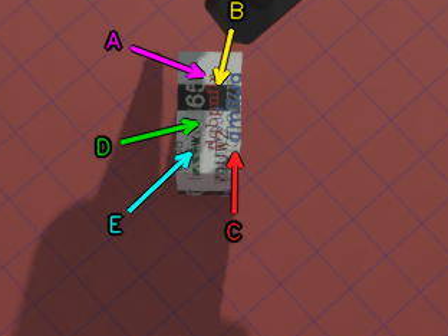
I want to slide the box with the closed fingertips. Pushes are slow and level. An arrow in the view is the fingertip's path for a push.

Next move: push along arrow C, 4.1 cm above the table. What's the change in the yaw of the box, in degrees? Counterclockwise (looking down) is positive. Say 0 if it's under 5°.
18
